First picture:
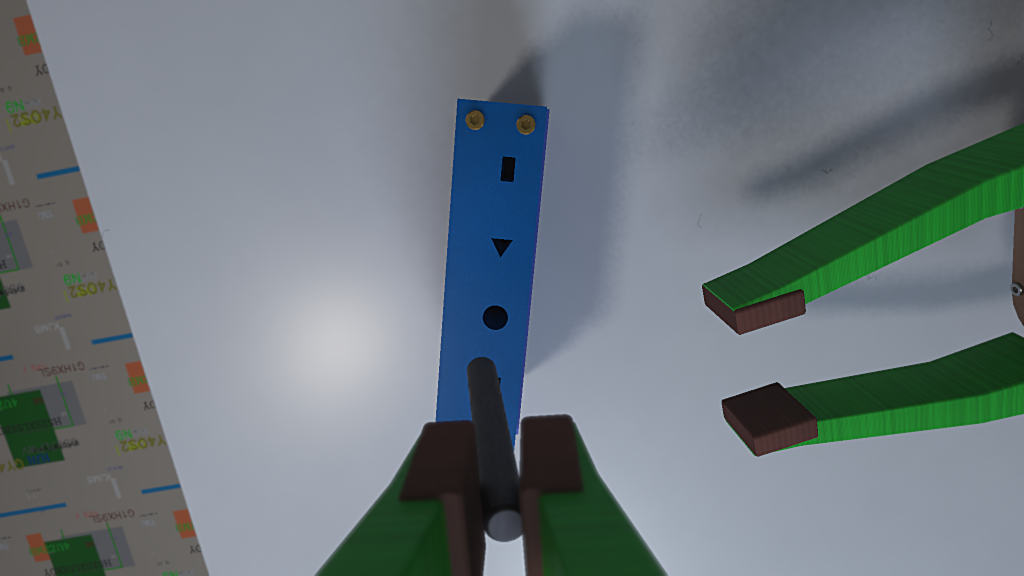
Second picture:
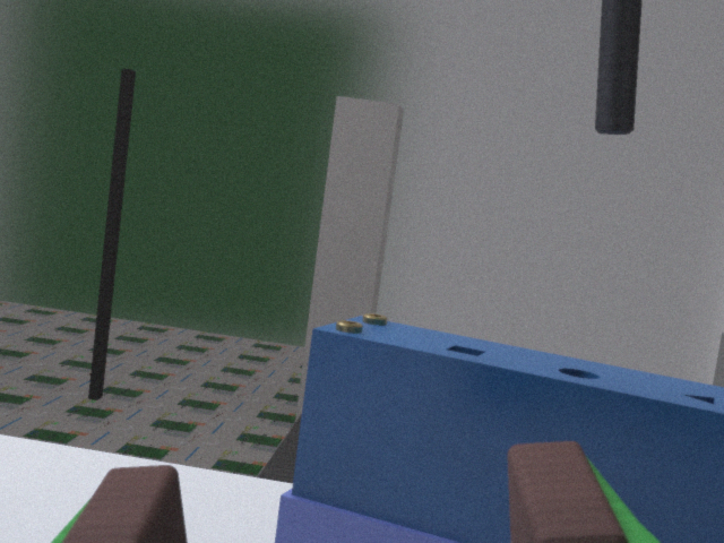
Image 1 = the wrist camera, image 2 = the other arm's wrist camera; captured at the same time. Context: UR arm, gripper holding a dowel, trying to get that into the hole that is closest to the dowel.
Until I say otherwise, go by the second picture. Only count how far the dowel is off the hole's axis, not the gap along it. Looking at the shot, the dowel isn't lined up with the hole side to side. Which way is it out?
Left

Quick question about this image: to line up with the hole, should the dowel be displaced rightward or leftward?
It should be displaced rightward.

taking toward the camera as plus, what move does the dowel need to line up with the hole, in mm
+1.1 mm

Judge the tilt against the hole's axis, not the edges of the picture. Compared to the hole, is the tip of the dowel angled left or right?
Right.

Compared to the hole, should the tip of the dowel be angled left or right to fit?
Left.

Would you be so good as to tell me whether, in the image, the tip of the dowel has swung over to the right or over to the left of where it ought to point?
It has swung 6° over to the right.

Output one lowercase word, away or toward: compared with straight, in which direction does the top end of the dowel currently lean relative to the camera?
toward

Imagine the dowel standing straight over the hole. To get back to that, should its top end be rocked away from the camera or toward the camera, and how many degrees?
Away from the camera, 8 degrees.

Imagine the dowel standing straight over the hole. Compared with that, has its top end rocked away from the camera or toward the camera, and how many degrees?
Toward the camera, 8 degrees.
